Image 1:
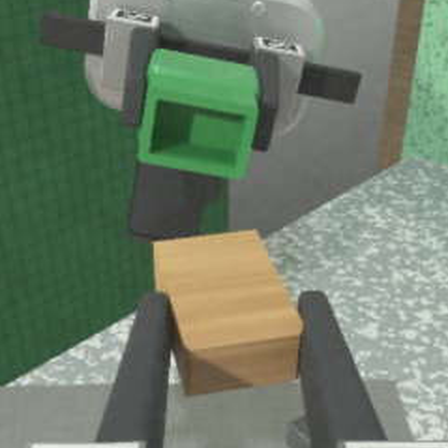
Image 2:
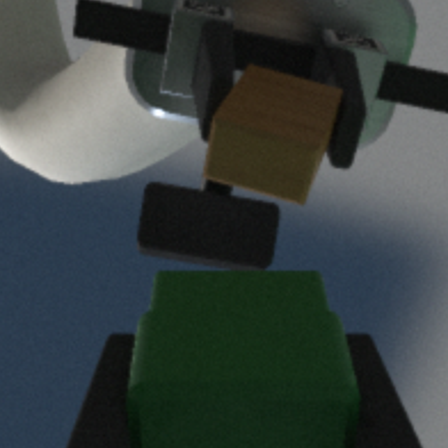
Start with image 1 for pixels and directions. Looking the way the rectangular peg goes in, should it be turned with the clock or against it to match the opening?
With it
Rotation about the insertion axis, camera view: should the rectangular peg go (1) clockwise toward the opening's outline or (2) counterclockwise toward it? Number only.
1
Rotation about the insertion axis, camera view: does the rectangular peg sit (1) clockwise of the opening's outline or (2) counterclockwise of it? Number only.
2
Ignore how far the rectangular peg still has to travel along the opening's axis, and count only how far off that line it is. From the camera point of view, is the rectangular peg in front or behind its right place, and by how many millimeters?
Behind, 15.2 mm
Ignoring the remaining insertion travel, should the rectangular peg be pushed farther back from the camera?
No.
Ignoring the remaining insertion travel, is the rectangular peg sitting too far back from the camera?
Yes.
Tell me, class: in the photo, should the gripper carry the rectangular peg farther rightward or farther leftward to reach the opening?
It should carry it farther leftward.
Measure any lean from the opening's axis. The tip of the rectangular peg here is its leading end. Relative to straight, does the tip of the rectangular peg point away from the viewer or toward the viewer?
toward
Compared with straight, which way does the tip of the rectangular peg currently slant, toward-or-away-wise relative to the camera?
Toward the camera
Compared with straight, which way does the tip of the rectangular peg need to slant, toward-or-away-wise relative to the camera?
Away from the camera
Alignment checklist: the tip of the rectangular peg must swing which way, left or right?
right
